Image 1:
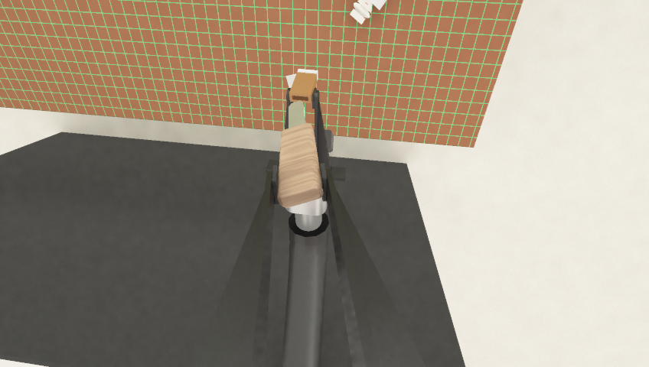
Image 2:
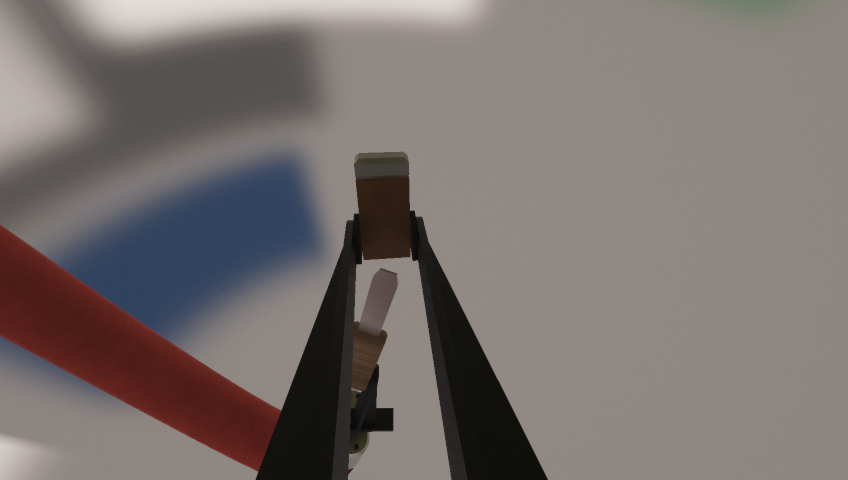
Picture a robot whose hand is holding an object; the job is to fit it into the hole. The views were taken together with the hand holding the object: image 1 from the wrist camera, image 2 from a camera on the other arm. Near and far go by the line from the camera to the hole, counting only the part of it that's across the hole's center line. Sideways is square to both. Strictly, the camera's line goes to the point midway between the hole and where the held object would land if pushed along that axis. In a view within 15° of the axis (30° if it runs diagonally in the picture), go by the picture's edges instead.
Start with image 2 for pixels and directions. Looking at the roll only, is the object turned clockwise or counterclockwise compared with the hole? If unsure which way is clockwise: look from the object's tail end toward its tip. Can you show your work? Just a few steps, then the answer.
Across its tip, its midline runs from [380, 268] to [396, 274]
Matched to the hole, that would run from [380, 270] to [397, 272]
So it's rolled about 17° counterclockwise
=> Counterclockwise
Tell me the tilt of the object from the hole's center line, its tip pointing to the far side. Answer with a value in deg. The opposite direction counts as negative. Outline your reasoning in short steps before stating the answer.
Tip at [388, 271]
50 mm back along its center line: [371, 322]
If it were straight, that would be at [392, 342]
The difference has a component of 17.4 px to the far side
At about 1.31 px/mm, that's 17.4 / 1.31 = 13.3 mm
Its tail end leans asin(13.3 / 50) = 15° that way, so its tip points to the near side
=> -15
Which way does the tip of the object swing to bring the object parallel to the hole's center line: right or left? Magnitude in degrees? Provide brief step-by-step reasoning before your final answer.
Tip at [388, 271]
50 mm back along its center line: [371, 322]
If it were straight, that would be at [392, 342]
The difference has a component of 20.4 px left
At about 1.77 px/mm, that's 20.4 / 1.77 = 11.5 mm
Its tail end leans asin(11.5 / 50) = 13° that way, so its tip points right
=> 13° left
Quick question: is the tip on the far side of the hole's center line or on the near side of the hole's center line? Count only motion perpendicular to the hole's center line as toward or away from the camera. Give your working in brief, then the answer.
Image 2: tip at [388, 271], hole at [386, 252]
Image 1: tip at [296, 102], hole at [300, 98]
Let g be the gap along the axis, d the offset away from image 2's camera, and s the offset to the right in image 2
s ≈ 0.3 mm
In image 2 it looks 9.3 mm out along the axis: 0.82 g - 0.57 d = 9.3
In image 1 it looks 4.7 mm out along the axis: 0.6 g - 0.76 d + 0.26 s = 4.7
Solving: g = 15.8 mm, d = 6.4 mm
=> Far side
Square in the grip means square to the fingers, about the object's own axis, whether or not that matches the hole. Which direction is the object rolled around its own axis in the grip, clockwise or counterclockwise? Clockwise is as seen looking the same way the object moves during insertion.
Counterclockwise
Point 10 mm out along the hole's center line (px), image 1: [298, 104]
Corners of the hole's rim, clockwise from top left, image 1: [291, 95], [308, 96], [308, 101], [292, 99]
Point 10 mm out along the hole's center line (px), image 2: [387, 270]
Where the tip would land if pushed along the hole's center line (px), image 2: [387, 244]
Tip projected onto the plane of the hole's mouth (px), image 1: [299, 92]
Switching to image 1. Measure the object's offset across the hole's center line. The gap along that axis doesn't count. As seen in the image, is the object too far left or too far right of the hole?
Too far left
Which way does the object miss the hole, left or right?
left
